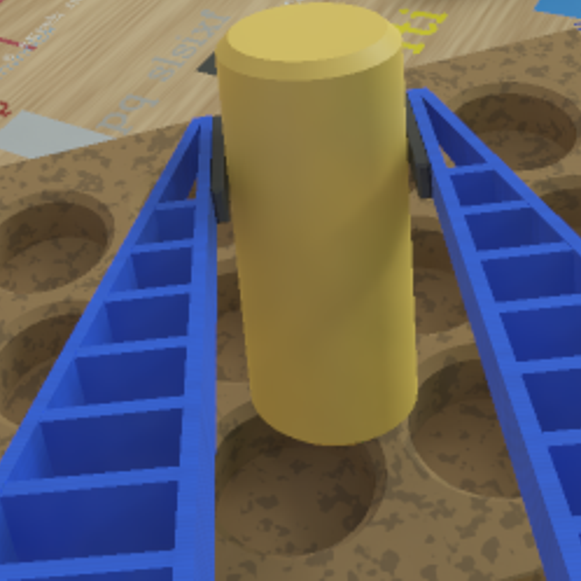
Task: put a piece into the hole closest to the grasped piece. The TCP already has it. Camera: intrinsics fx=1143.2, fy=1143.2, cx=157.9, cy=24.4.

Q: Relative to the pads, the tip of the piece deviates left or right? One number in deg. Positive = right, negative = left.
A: -3
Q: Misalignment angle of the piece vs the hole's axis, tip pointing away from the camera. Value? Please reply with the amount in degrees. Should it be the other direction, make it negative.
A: -12
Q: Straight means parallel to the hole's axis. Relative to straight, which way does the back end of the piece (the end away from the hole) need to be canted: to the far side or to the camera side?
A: Camera side
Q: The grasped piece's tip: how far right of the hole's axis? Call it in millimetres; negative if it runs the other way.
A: 9.2
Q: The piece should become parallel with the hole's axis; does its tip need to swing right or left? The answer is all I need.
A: right
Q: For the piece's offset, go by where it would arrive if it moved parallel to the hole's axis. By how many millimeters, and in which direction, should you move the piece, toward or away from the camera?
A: 3.2 mm toward the camera
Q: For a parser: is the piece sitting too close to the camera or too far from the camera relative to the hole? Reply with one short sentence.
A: It is too far from the camera.
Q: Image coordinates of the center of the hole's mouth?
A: [289, 470]
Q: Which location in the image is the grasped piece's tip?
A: [333, 396]
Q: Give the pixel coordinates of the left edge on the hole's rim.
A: [205, 479]
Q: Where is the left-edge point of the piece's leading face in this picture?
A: [263, 402]
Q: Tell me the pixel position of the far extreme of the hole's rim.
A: [281, 401]
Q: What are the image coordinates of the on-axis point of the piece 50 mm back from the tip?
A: [313, 126]
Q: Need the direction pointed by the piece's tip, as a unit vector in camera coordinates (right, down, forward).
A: [0.11, 0.93, 0.35]
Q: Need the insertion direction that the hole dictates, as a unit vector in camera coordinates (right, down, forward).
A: [0.16, 0.83, 0.53]
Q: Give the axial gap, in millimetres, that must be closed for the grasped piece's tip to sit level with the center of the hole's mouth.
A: 13.6 mm
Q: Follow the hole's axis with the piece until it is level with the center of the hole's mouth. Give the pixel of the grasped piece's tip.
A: [340, 448]
